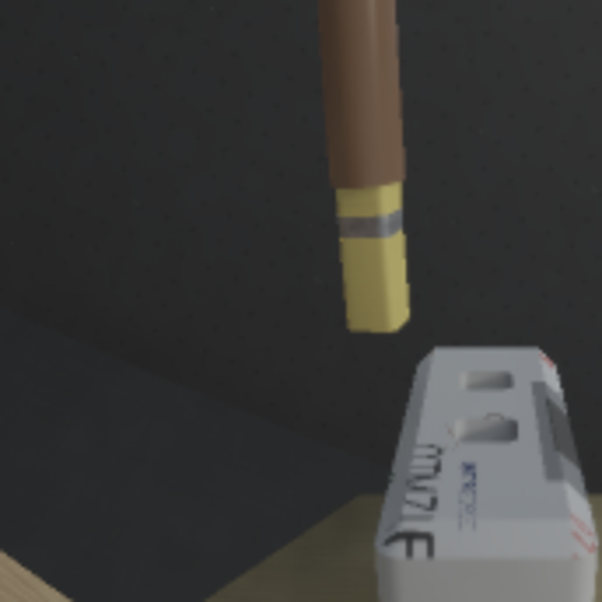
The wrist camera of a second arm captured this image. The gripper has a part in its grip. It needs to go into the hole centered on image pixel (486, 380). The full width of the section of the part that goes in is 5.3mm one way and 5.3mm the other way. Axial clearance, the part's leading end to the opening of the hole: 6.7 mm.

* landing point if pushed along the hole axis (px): [381, 385]
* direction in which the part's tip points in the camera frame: [0.04, 0.94, 0.34]
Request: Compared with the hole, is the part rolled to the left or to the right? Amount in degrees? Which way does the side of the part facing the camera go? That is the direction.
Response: Hard to tell from this view: somewhere between 33° left and 1° left. A closer look or another angle would help.
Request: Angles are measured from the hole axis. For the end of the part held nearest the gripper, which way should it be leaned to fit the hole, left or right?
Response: right
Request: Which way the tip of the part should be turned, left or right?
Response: It should be turned to the left.
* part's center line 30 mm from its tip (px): [357, 25]
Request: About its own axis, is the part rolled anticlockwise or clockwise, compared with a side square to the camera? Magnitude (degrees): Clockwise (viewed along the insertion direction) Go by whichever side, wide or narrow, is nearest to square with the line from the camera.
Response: Unclear from this view: probably between 33° clockwise and 1° clockwise. I'd look again from closer, or from another side.
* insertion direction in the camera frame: [0.00, 0.95, 0.30]
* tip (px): [379, 323]
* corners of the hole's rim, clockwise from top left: [459, 371], [512, 371], [514, 389], [457, 389]
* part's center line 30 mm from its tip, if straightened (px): [372, 25]
